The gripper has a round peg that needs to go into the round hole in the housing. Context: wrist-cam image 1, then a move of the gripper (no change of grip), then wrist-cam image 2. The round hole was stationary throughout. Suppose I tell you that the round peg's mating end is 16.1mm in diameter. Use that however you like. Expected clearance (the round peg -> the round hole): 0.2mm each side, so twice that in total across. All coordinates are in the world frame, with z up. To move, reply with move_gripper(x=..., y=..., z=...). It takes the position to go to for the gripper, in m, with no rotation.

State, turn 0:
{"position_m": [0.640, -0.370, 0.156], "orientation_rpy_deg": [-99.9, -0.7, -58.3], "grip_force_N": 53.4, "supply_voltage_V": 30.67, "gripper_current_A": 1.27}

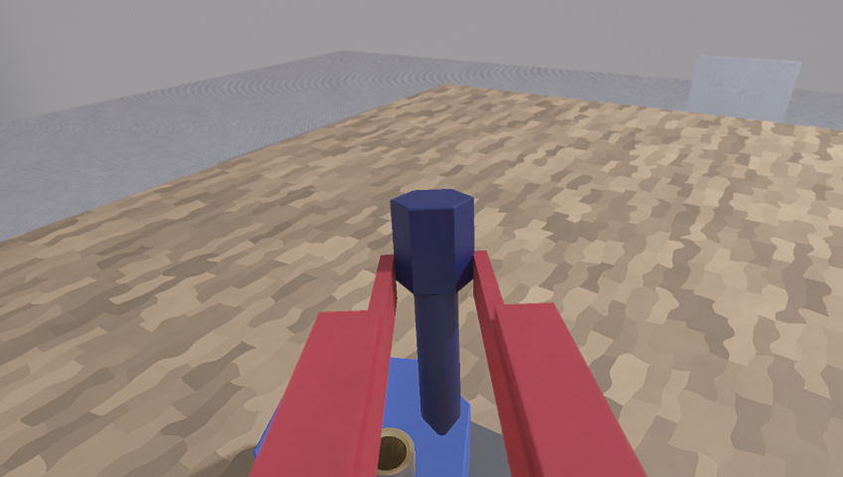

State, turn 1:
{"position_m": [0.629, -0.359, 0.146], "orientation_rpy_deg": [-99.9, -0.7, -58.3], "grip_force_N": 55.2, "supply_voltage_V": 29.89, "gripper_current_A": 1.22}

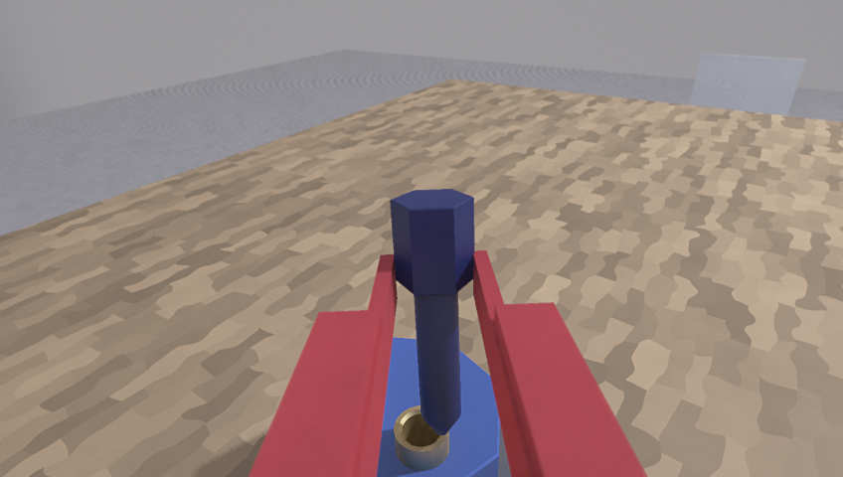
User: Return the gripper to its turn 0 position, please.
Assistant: move_gripper(x=0.640, y=-0.370, z=0.156)
